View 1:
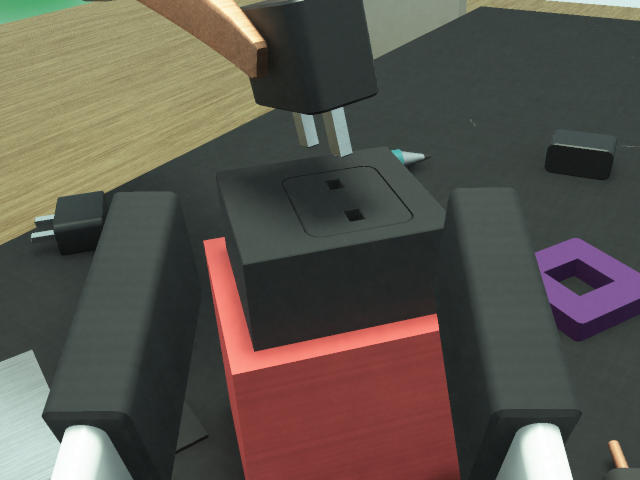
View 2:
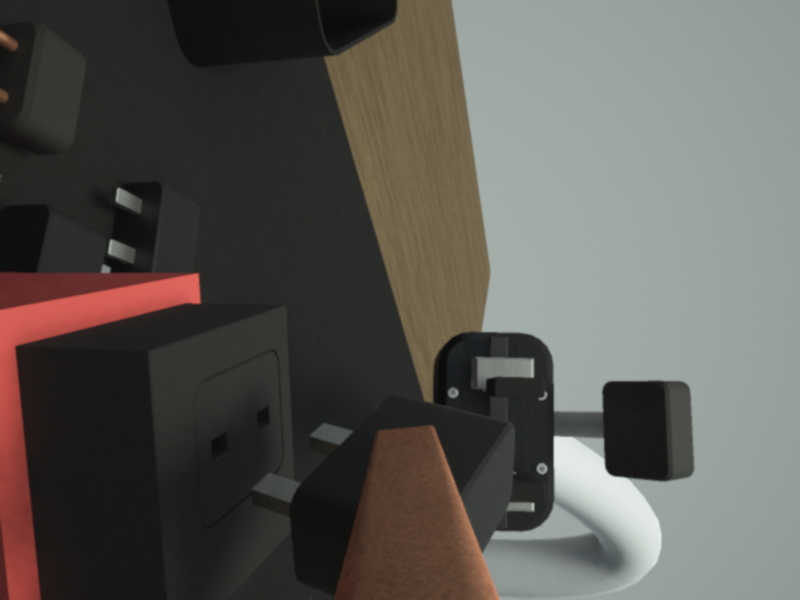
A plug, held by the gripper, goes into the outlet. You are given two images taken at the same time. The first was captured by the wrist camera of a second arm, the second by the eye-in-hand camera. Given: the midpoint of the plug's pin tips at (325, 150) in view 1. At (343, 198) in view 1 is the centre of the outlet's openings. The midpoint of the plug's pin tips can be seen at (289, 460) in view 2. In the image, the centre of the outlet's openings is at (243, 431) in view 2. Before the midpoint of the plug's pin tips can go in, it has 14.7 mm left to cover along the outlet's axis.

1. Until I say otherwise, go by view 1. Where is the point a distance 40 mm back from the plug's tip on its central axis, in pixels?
(296, 19)
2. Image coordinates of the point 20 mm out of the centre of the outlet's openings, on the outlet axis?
(342, 140)
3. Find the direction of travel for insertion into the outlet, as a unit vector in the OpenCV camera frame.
[0.05, 0.85, 0.52]
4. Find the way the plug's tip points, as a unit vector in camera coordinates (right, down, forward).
[0.21, 0.90, 0.38]
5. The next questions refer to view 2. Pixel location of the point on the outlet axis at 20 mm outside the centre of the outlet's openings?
(320, 436)
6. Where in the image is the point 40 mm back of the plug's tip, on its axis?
(449, 511)
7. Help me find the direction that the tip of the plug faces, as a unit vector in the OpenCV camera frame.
[-0.89, -0.16, 0.43]
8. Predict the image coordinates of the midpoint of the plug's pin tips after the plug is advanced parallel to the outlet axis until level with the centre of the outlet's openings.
(231, 455)
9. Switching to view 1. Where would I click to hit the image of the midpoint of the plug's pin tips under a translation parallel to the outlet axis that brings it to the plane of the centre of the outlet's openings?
(327, 191)
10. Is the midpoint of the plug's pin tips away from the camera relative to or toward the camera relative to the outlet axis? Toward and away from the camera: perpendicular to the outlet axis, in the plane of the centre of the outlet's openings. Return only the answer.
away
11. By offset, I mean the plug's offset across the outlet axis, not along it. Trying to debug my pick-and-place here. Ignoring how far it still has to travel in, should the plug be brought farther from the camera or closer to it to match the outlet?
Closer
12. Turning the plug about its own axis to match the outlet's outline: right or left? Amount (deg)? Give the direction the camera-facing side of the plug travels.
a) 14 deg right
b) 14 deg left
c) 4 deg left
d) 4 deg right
b
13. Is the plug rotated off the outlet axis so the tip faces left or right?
right
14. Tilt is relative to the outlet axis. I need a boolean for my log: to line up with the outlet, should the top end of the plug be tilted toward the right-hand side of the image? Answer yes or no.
yes
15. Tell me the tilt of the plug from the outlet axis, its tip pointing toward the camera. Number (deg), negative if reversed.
9
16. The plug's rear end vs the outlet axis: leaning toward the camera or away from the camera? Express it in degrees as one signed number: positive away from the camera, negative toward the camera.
9
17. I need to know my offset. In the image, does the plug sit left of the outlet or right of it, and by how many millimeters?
Left of it, 5.4 mm
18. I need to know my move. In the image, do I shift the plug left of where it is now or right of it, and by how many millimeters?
Right of it, 5.4 mm
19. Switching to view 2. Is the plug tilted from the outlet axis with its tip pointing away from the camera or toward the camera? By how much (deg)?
away, 8 deg
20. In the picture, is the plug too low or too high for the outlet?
It's too low in the picture.
